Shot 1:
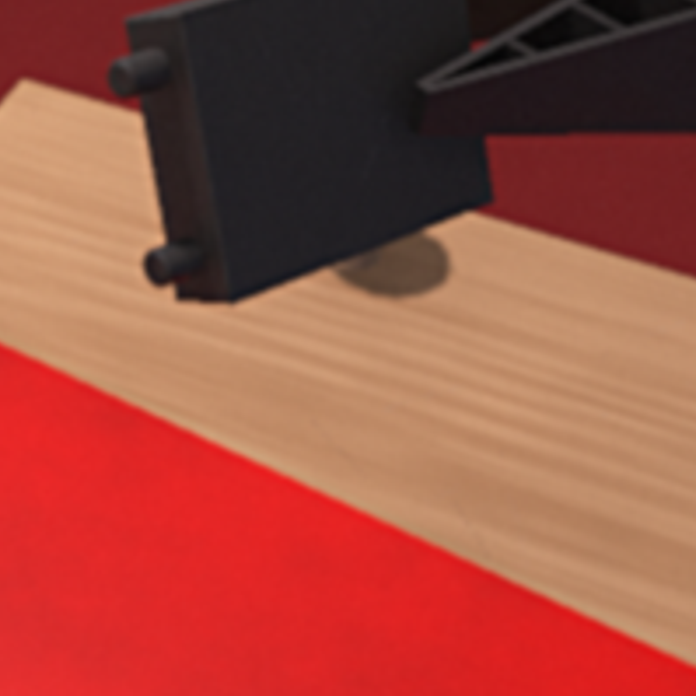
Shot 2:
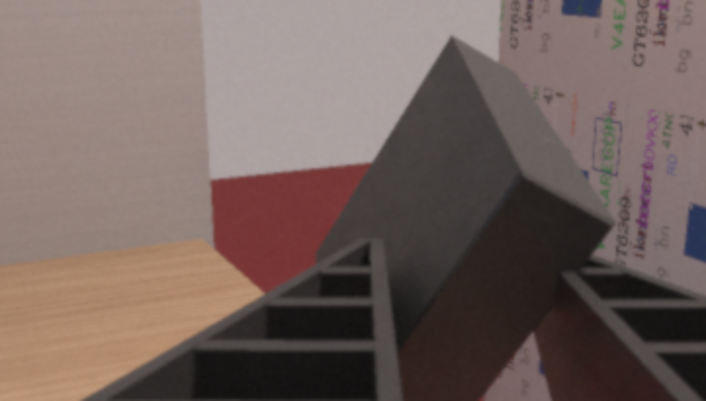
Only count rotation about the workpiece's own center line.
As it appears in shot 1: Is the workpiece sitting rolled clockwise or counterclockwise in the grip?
counterclockwise
